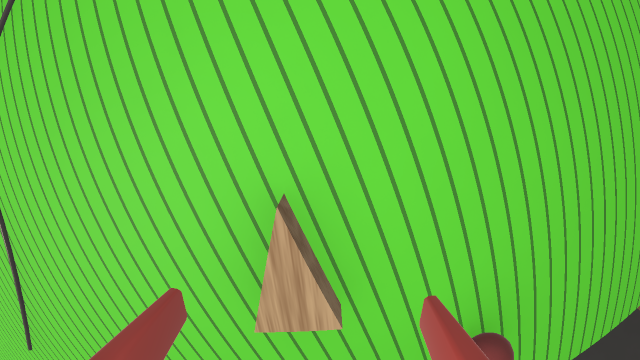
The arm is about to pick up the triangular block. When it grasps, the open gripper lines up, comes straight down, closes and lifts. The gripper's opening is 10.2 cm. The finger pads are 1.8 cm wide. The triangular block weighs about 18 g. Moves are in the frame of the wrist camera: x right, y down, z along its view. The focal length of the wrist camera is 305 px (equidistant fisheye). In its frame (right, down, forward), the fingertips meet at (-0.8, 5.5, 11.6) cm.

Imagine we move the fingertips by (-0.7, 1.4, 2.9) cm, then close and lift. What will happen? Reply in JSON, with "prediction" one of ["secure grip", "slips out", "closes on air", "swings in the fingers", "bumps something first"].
{"prediction": "secure grip"}

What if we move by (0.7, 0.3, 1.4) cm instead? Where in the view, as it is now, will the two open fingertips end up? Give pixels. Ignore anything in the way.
(210, 300) and (425, 303)

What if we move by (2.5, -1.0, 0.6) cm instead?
(239, 282) and (469, 279)

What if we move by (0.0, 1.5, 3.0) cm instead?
(209, 308) and (401, 314)

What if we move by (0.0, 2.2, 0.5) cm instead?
(194, 341) and (413, 348)

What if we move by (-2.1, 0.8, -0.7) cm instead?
(139, 319) and (374, 339)

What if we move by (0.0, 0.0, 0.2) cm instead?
(186, 301) and (420, 308)

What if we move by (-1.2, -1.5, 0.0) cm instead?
(157, 268) and (396, 278)
